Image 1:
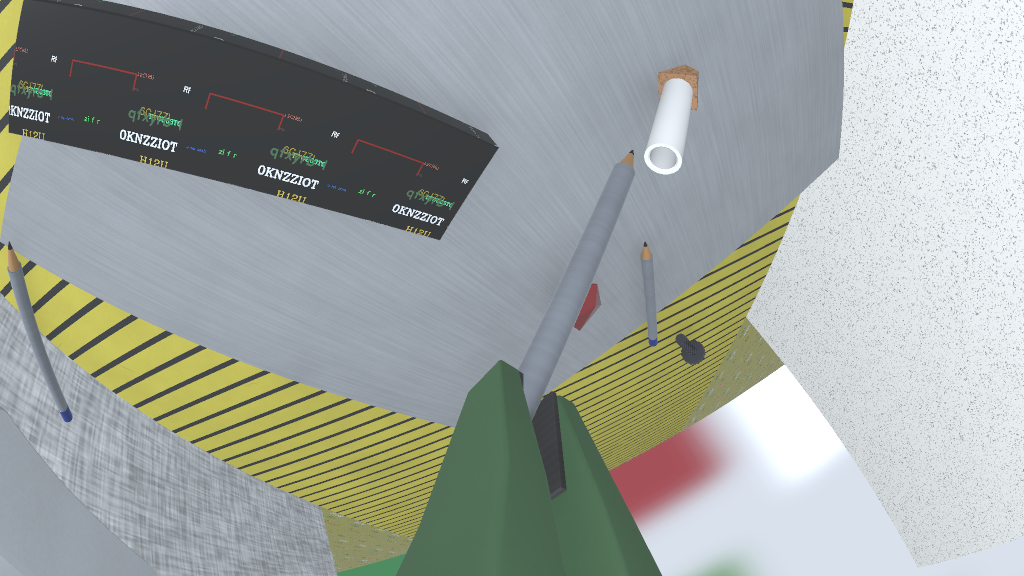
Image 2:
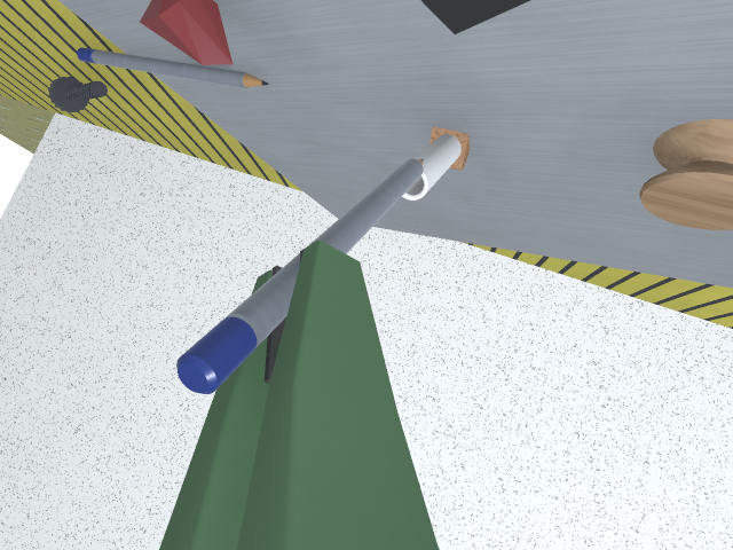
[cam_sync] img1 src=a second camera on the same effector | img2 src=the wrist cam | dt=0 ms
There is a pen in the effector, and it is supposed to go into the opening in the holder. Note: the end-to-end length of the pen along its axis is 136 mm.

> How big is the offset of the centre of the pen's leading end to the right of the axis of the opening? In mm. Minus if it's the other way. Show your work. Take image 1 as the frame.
Leading end at [632, 150], opening at [662, 159]
Gap along the axis ≈ 1.1 mm
Pushed straight in, it lands at [633, 148]
Its miss has a component of 31.4 px to the left
Scale that way ≈ 2.78 px/mm
Offset = 31.4 / 2.78 = 11.3 mm
Answer: -11.3

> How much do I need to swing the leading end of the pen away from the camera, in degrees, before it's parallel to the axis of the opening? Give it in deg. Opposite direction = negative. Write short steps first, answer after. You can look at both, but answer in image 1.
Leading end at [632, 150]
50 mm back along its center line: [590, 249]
If it were straight, that would be at [596, 254]
The difference has a component of 2.6 px nearer to the camera
At about 2.2 px/mm, that's 2.6 / 2.2 = 1.2 mm
Its back end leans asin(1.2 / 50) = 1° that way, so its leading end points further from the camera
Answer: -1
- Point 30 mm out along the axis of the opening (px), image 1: [648, 215]
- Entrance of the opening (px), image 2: [411, 183]
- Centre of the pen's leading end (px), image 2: [422, 160]
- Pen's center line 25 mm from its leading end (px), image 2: [402, 178]
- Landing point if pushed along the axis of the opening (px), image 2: [423, 159]
